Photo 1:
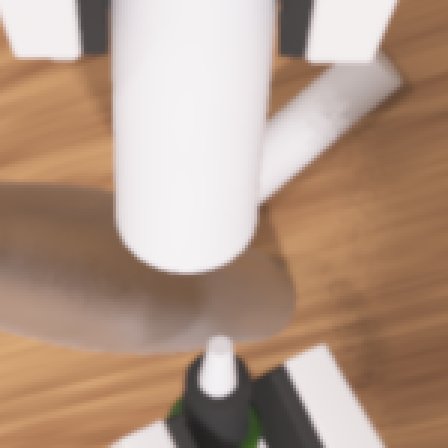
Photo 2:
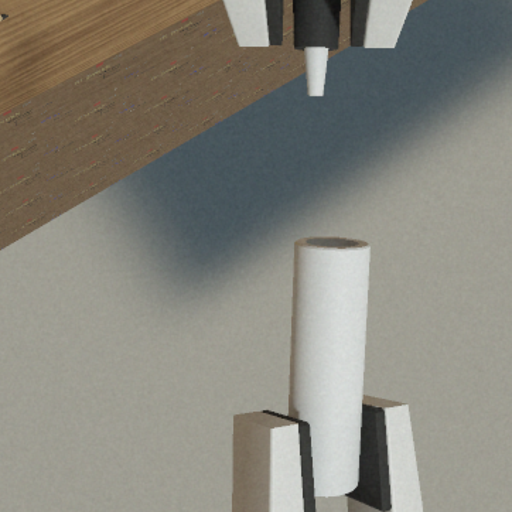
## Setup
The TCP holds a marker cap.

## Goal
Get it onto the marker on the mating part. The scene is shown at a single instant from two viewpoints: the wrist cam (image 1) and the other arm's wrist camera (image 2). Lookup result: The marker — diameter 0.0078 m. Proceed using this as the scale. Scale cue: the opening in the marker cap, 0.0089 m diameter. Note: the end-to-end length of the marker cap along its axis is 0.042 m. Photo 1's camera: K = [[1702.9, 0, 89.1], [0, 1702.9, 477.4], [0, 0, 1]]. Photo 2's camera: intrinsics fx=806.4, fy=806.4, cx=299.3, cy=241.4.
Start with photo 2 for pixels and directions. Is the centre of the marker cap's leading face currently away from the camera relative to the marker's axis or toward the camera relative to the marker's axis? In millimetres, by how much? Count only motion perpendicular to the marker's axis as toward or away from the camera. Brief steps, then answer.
Photo 2: leading end at (332, 242), marker at (315, 95)
Photo 1: leading end at (186, 214), marker at (220, 346)
Let g be the gap along the axis, d the offset away from photo 2's camera, and s the offset to the right in photo 2
s ≈ 3.1 mm
In photo 2 it looks 23.8 mm out along the axis: 1.0 g + 0.06 d = 23.8
In photo 1 it looks 11.5 mm out along the axis: 0.48 g + 0.73 d - 0.48 s = 11.5
Solving: g = 23.7 mm, d = 2.2 mm
So: 2.2 mm away
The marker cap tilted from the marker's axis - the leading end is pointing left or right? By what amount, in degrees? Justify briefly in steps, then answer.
Leading end at (332, 242)
30 mm back along its center line: (324, 415)
If it were straight, that would be at (329, 418)
The difference has a component of 4.3 px left
At about 5.88 px/mm, that's 4.3 / 5.88 = 0.7 mm
Its rear end leans asin(0.7 / 30) = 1° that way, so its leading end points right
So: 1° right
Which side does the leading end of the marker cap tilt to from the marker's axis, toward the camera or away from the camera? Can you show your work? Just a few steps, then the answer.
If it were straight, the marker cap would be seen about 97° from end-on
It's seen about 99° from end-on
Its rear end leans 99 - 97 = 2° away from the camera, so its leading end points toward the camera
So: toward
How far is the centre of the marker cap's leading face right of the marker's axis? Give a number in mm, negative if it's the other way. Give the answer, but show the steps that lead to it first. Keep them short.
Leading end at (332, 242), marker at (315, 95)
Gap along the axis ≈ 23.7 mm
Pushed straight on, it lands at (335, 96)
Its miss has a component of 19.6 px right
Scale that way ≈ 6.24 px/mm
Offset = 19.6 / 6.24 = 3.1 mm
So: 3.1
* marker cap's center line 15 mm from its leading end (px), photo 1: (190, 107)
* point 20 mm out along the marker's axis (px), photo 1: (228, 242)
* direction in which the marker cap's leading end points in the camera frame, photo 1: [0.03, 0.45, 0.89]
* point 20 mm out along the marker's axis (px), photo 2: (313, 220)
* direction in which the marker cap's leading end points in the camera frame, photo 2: [0.04, -0.99, -0.16]
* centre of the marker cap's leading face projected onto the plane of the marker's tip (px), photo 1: (181, 341)
